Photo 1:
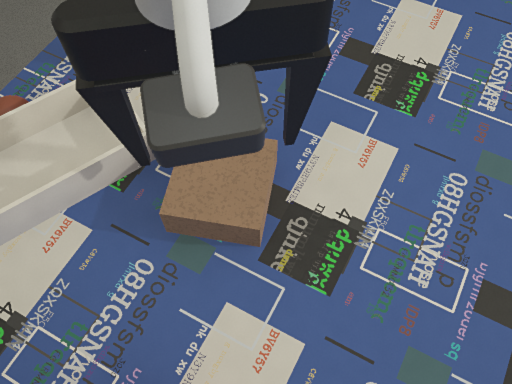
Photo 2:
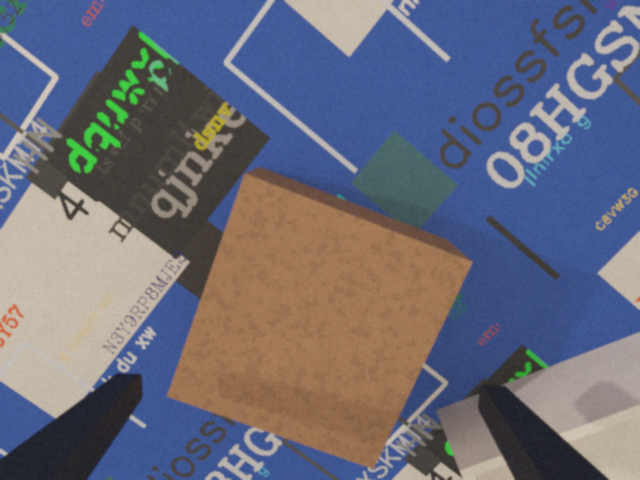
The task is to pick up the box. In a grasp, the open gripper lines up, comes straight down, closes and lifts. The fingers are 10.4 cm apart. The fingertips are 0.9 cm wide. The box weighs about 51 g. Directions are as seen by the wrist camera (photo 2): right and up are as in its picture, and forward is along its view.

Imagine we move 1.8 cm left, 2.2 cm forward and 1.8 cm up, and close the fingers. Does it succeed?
No

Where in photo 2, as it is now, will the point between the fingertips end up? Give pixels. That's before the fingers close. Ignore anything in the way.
[259, 319]

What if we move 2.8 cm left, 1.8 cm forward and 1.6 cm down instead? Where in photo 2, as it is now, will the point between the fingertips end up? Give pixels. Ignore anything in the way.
[229, 418]

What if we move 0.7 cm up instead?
[309, 368]

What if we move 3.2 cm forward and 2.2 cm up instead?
[311, 304]

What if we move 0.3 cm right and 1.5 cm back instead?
[320, 407]

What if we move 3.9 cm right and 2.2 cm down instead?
[437, 461]

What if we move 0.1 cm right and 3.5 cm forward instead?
[315, 360]

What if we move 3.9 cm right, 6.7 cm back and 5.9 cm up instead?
[538, 163]
